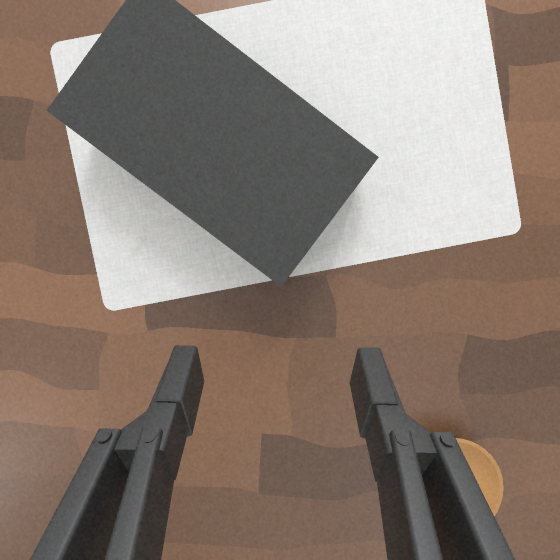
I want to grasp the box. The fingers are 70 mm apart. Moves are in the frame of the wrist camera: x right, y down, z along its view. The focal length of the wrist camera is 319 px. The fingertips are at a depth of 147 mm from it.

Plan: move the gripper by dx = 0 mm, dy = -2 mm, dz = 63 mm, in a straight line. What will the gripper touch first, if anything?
Nothing

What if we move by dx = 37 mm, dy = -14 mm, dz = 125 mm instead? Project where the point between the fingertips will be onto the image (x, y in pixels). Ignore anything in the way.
[321, 309]

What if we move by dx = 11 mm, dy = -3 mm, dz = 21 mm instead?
[297, 348]

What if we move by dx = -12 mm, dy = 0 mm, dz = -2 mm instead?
[250, 366]

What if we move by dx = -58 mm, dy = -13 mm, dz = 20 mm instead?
[167, 331]

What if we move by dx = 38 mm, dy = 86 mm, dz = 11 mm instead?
[353, 533]

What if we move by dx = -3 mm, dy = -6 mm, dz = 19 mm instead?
[271, 343]

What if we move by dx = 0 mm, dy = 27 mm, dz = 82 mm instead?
[278, 372]

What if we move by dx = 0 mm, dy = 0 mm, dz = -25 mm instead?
[276, 382]
